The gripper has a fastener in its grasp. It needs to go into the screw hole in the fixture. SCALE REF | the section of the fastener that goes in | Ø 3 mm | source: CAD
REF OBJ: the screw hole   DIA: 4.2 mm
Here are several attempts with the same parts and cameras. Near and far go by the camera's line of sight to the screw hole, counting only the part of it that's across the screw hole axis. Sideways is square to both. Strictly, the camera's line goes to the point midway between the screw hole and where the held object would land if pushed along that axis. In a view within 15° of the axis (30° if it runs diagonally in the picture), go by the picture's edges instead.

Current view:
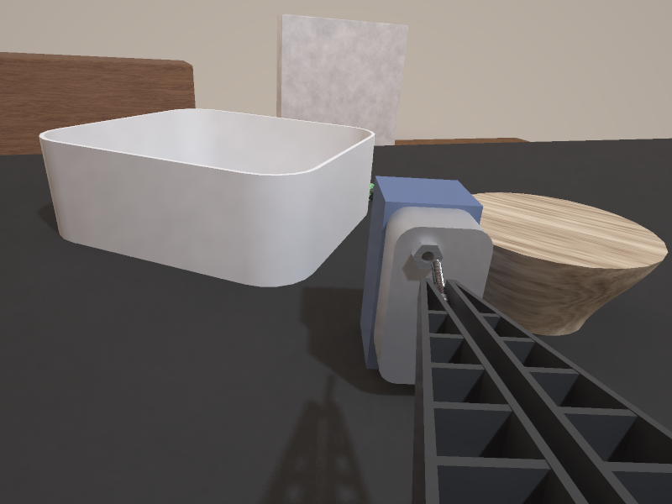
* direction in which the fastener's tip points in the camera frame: [0.14, -0.44, 0.89]

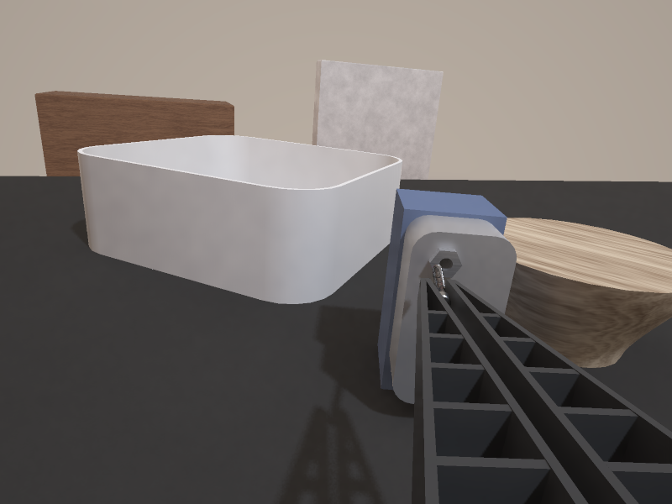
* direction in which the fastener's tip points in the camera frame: [0.15, -0.35, 0.92]

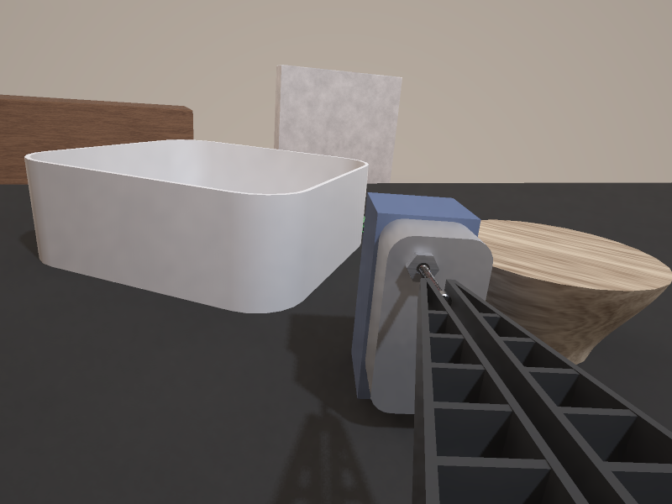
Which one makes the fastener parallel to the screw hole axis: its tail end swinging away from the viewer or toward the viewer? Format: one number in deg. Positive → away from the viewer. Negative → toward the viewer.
0.0
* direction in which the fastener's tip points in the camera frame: [-0.04, -0.33, 0.94]

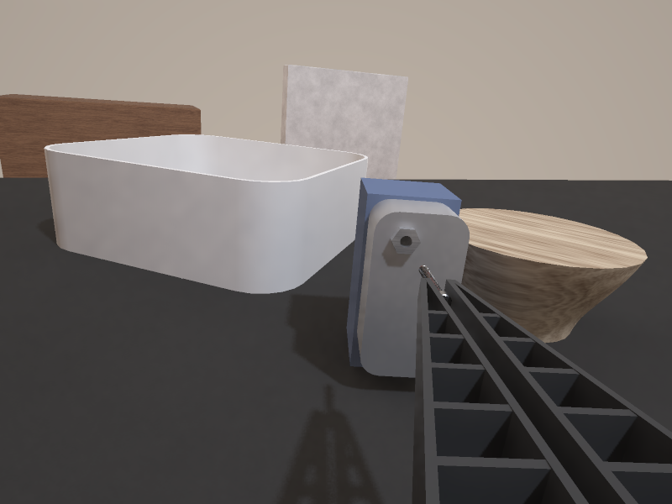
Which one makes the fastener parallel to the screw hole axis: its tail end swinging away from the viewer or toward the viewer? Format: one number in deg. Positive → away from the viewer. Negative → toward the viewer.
-0.4
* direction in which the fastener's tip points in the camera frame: [-0.04, -0.33, 0.94]

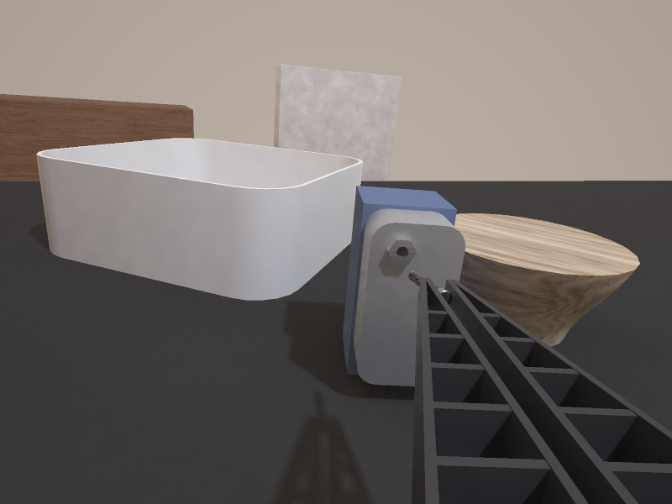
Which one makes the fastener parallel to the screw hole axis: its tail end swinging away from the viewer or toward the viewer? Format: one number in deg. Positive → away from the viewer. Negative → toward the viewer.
2.1
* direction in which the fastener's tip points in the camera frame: [-0.19, -0.21, 0.96]

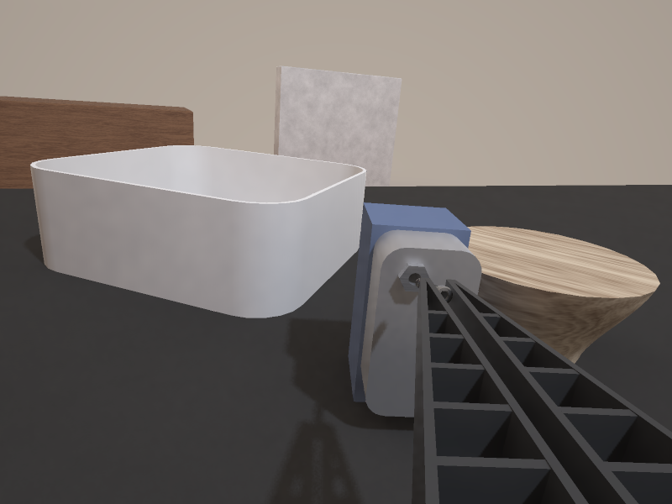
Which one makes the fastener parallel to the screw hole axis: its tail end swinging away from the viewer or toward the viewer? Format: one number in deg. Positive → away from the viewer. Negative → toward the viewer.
12.3
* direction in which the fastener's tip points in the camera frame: [-0.09, -0.07, 0.99]

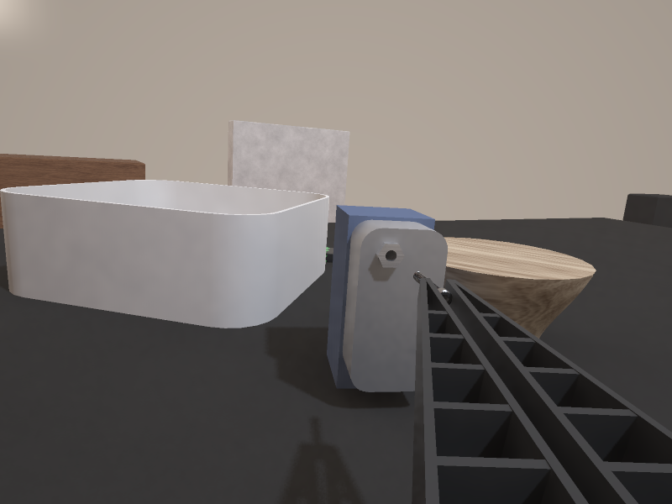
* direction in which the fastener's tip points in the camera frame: [-0.11, -0.20, 0.97]
